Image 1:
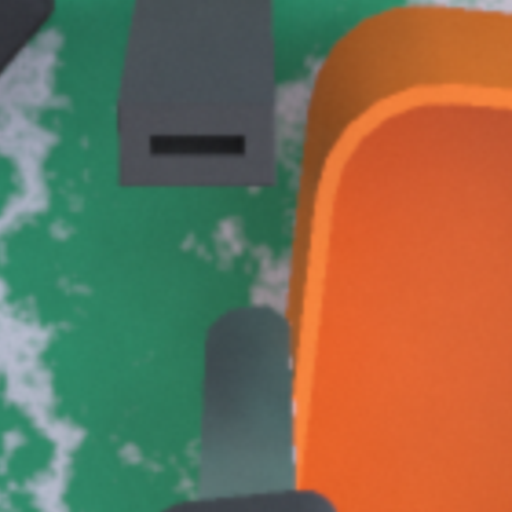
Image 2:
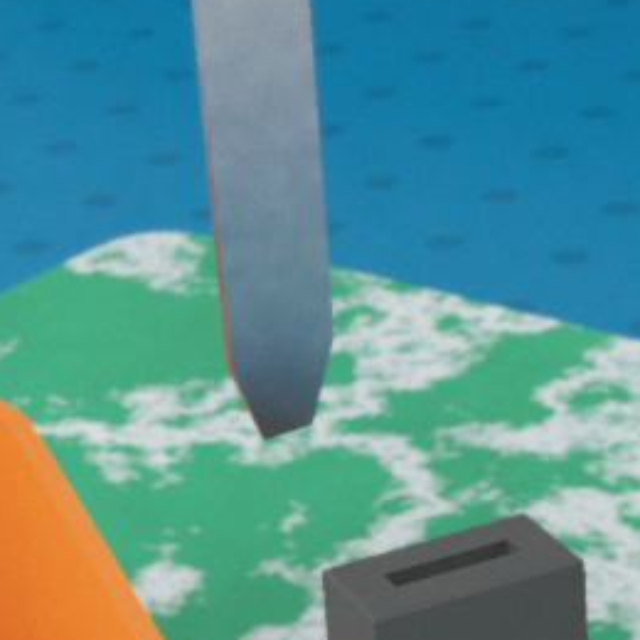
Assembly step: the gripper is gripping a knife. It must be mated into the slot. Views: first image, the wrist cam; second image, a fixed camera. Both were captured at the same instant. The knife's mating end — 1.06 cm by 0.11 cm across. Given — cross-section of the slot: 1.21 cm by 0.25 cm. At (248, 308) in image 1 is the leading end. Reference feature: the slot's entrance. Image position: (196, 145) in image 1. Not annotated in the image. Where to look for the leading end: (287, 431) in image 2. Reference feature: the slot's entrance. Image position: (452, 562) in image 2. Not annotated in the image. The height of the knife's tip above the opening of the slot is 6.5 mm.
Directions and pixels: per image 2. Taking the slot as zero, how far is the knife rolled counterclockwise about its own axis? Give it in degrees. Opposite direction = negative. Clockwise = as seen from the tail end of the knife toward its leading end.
6
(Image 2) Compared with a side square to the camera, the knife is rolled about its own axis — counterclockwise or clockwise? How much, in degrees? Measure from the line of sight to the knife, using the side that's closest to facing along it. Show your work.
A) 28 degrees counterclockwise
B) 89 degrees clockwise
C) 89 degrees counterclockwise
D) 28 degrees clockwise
Across its leading end, its midline runs from (262, 439) to (311, 423)
Square to the camera, that would run from (259, 433) to (315, 429)
So it's rolled about 28° counterclockwise
So: A
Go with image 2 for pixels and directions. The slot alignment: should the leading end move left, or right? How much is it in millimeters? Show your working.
Leading end at (287, 431), slot at (452, 562)
Gap along the axis ≈ 6.5 mm
Pushed straight in, it lands at (292, 496)
Its miss has a component of 154.3 px left
Scale that way ≈ 11.32 px/mm
Offset = 154.3 / 11.32 = 13.6 mm
So: right, 13.6 mm
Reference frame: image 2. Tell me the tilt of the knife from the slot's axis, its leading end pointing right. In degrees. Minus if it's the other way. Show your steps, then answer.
Leading end at (287, 431)
30 mm back along its center line: (260, 115)
If it were straight, that would be at (260, 116)
The difference has a component of 0.6 px right
At about 11.66 px/mm, that's 0.6 / 11.66 = 0.1 mm
Its tail end leans asin(0.1 / 30) = 0° that way
So: 0
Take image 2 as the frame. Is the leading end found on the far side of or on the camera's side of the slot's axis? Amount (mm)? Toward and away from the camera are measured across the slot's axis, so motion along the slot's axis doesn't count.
far side, 14.8 mm
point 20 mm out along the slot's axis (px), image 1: (194, 192)
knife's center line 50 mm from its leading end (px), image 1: (247, 460)
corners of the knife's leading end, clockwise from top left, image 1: (228, 309), (267, 304), (268, 308), (229, 312)
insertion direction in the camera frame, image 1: [0.01, -0.54, 0.84]
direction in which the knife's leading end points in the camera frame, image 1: [0.01, -0.54, 0.84]
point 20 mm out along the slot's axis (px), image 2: (439, 350)
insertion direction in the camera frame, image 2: [0.08, 0.92, 0.39]
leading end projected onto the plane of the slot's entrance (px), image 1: (248, 292)
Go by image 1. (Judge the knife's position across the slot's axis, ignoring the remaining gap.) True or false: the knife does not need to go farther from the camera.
True
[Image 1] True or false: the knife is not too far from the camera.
False
